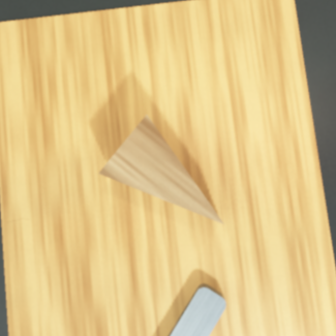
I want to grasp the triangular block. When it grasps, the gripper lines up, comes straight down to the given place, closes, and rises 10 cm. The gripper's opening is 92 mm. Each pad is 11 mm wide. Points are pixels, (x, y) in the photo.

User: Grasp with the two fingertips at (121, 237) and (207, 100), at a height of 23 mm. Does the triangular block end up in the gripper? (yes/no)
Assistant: yes
